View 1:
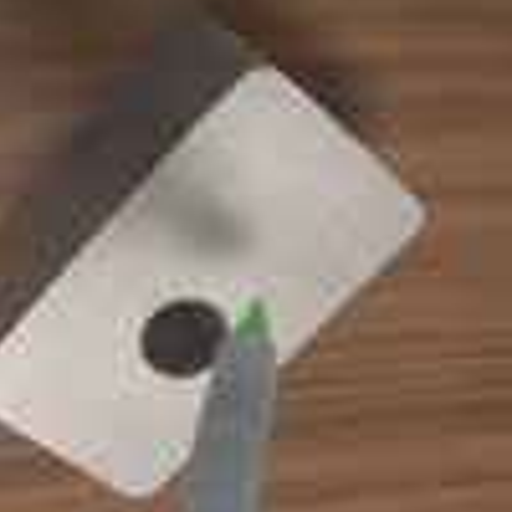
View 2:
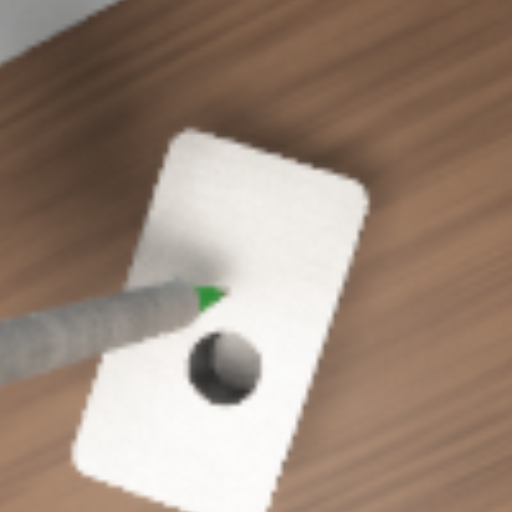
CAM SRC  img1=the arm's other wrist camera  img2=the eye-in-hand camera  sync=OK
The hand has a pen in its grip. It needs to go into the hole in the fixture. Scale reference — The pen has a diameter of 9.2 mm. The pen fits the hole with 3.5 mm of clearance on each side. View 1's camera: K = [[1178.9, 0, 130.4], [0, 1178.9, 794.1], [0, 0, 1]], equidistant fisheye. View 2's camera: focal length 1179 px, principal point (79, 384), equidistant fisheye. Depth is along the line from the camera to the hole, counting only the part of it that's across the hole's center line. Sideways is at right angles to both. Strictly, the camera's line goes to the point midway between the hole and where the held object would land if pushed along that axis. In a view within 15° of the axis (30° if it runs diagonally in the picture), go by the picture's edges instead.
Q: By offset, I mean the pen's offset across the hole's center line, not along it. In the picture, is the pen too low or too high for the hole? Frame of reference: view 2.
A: It's too high in the picture.
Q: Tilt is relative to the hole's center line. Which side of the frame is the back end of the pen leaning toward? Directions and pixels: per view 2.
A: Left
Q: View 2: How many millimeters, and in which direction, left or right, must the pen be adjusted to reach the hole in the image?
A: 2.2 mm, left
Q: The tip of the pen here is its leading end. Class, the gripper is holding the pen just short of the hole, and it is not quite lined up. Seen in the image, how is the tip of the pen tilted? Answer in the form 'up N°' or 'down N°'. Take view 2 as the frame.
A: up 7°
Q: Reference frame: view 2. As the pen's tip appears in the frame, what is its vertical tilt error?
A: Tip tilted up
